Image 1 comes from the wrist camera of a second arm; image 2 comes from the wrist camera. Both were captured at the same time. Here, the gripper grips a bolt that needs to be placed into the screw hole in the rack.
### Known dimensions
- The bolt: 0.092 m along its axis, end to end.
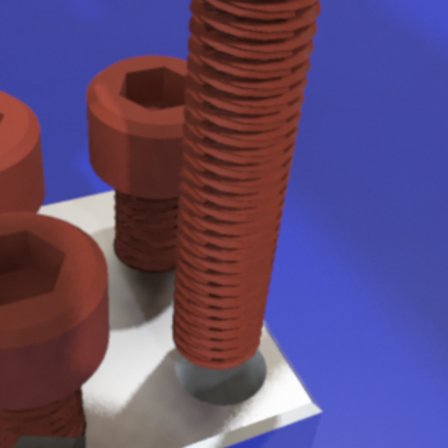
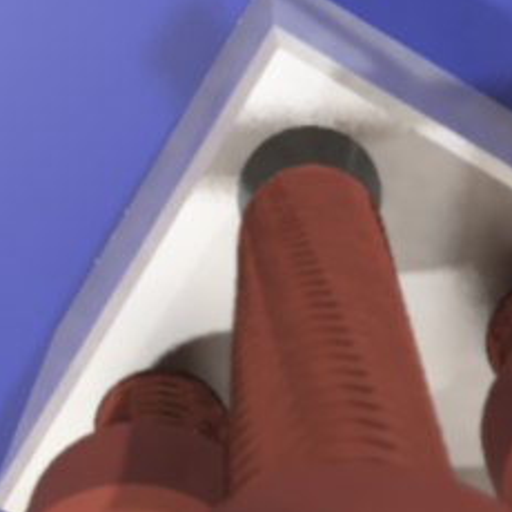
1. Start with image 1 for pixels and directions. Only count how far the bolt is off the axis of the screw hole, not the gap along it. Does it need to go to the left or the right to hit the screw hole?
right

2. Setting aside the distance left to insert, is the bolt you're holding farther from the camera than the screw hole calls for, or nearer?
Farther

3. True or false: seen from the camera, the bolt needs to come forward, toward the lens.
True
